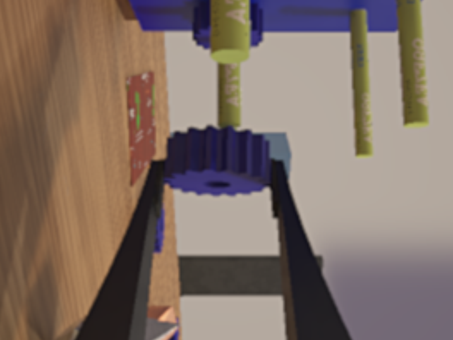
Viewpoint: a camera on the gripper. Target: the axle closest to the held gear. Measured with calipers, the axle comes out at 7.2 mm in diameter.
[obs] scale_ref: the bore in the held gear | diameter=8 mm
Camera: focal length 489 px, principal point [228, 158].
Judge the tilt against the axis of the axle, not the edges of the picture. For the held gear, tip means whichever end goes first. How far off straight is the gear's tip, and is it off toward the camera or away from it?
8°, away from the camera
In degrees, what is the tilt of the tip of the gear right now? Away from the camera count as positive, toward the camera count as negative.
+8°
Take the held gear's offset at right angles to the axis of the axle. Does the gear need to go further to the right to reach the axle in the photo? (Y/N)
Y
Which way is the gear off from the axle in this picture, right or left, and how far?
Left, 3.1 mm
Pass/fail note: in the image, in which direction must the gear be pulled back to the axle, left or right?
Right
